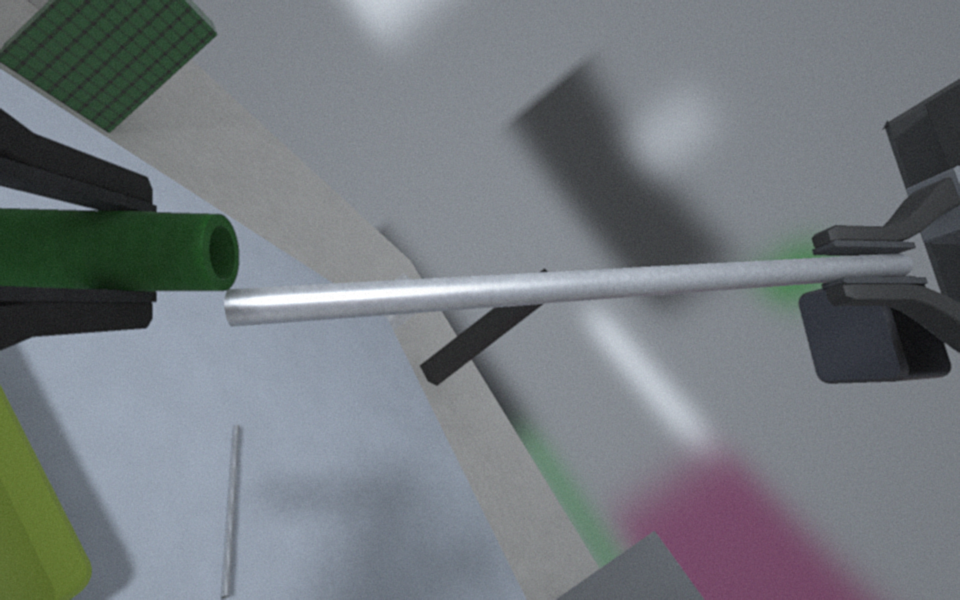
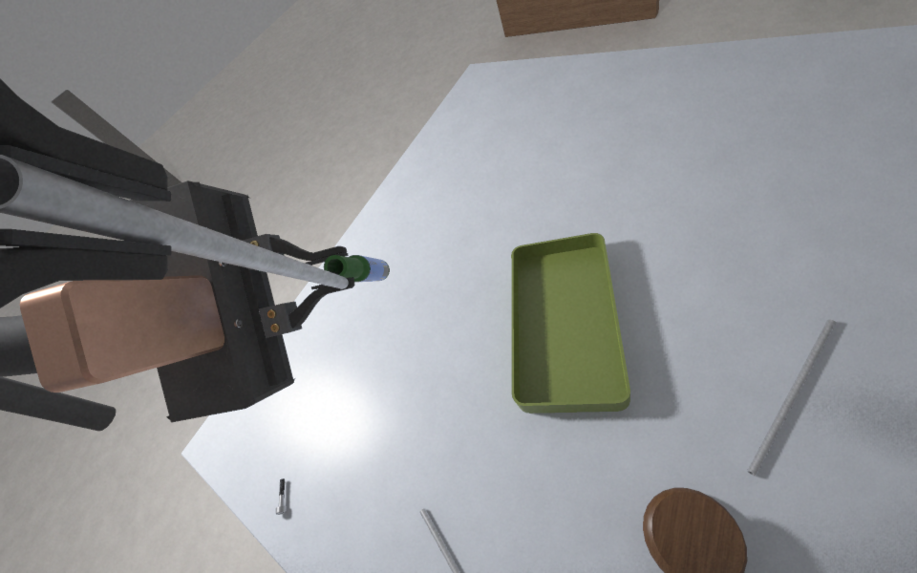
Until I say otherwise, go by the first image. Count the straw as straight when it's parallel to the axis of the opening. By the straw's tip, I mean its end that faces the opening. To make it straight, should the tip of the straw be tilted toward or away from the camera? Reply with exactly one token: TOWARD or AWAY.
AWAY
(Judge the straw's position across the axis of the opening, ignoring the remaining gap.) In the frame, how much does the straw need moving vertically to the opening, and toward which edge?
9 mm, toward the top edge
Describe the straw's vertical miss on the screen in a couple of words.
Too far down
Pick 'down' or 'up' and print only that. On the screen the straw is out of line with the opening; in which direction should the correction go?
up
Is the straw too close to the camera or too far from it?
Too far
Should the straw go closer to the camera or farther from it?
Closer
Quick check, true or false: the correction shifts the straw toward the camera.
True
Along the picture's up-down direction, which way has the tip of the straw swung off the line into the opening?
Downward
